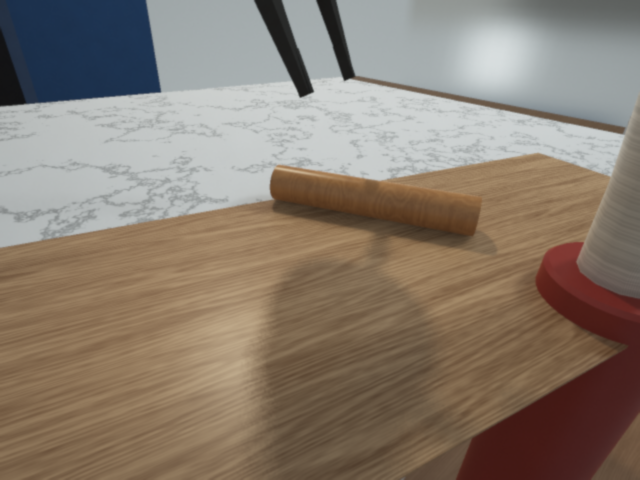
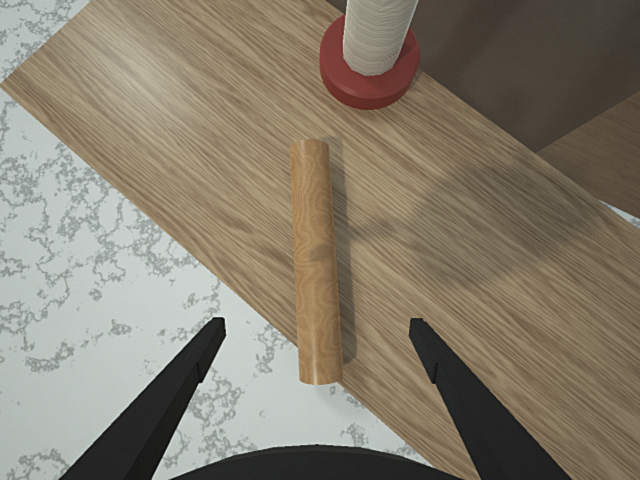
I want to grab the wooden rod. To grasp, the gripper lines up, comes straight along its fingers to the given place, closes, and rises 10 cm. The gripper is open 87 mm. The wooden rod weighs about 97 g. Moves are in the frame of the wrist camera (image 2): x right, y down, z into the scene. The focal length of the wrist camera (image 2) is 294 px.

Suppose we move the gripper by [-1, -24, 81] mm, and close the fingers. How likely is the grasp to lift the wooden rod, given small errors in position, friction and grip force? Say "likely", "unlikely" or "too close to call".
unlikely

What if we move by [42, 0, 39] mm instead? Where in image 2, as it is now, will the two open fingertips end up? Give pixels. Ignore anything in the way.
[315, 307] and [458, 308]

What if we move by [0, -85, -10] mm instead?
[218, 140] and [415, 142]

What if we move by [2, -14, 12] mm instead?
[237, 292] and [406, 292]

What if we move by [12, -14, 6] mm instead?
[254, 294] and [431, 295]
